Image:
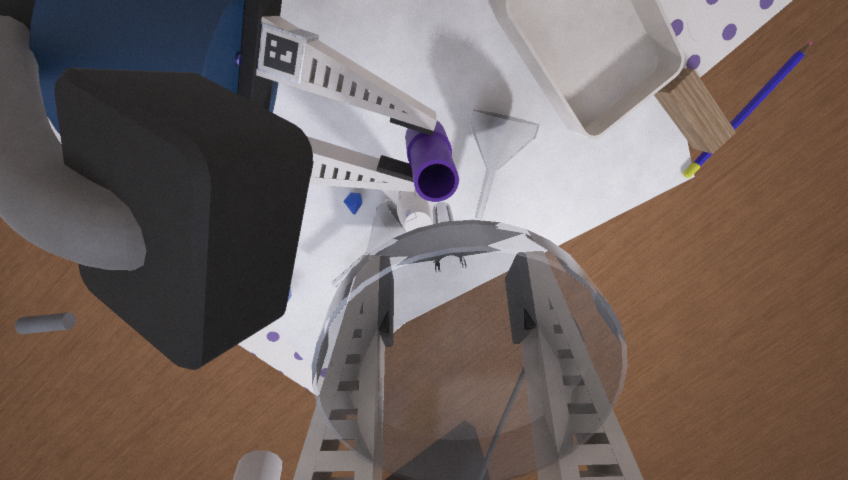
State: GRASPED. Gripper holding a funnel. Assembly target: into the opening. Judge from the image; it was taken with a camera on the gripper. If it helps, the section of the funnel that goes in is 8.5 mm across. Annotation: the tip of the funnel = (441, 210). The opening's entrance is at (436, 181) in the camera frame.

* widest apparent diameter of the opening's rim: 37 px
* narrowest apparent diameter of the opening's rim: 34 px
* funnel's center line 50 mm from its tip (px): (453, 282)
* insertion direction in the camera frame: [-0.07, -0.52, 0.85]
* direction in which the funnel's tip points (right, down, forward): [-0.01, -0.43, 0.90]
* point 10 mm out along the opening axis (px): (439, 192)
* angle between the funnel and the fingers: 38°
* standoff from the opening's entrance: 15 mm
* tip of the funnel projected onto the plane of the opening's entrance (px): (437, 192)
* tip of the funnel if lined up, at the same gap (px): (440, 198)
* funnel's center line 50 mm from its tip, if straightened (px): (463, 300)

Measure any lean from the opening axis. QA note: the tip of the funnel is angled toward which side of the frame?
Right

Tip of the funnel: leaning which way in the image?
Right

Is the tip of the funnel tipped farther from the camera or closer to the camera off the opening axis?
farther

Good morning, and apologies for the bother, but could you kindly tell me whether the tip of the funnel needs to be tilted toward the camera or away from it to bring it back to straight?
Toward

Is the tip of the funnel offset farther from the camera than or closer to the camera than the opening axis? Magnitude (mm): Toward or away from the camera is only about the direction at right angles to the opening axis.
farther, 5 mm

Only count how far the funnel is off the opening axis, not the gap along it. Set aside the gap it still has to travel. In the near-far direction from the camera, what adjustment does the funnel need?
Move it nearer the camera.
